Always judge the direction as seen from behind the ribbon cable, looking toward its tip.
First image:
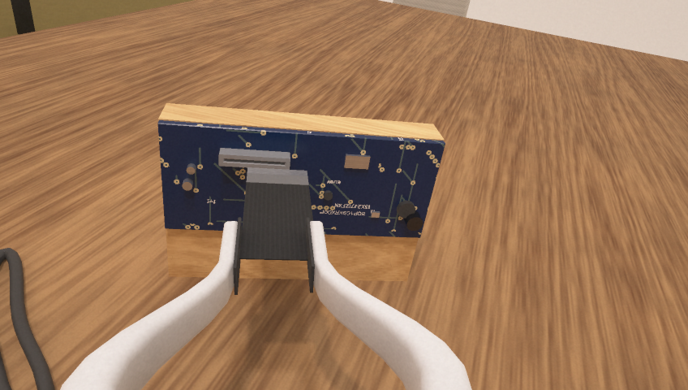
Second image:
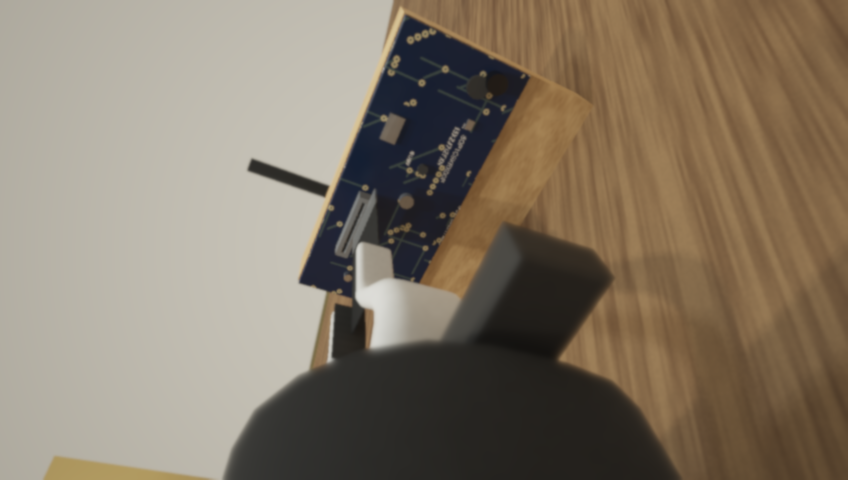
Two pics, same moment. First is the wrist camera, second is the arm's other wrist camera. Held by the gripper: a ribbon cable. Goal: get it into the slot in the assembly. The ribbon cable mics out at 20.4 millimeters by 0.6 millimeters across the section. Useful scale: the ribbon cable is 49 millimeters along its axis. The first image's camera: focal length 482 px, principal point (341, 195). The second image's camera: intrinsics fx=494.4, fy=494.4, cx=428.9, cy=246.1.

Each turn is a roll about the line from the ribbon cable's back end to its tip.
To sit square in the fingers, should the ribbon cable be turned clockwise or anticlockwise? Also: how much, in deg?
Anticlockwise, 3°
